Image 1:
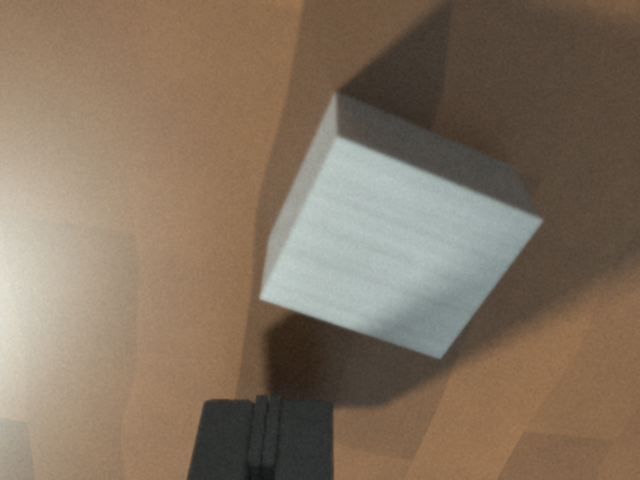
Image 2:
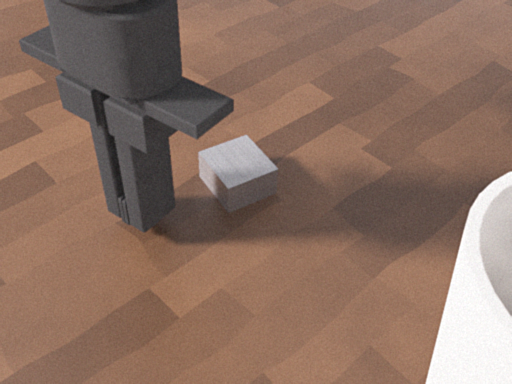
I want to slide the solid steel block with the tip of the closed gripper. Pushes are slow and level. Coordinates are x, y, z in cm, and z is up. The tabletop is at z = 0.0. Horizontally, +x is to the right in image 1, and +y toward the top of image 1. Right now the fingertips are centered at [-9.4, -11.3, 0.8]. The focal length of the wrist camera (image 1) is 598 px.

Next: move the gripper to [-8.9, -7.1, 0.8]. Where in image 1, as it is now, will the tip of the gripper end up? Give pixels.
[293, 258]

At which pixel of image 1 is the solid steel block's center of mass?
[389, 229]

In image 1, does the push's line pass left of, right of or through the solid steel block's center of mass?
Left of it

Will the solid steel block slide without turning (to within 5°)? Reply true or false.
false

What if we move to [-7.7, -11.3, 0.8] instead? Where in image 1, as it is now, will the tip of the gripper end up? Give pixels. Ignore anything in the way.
[357, 432]
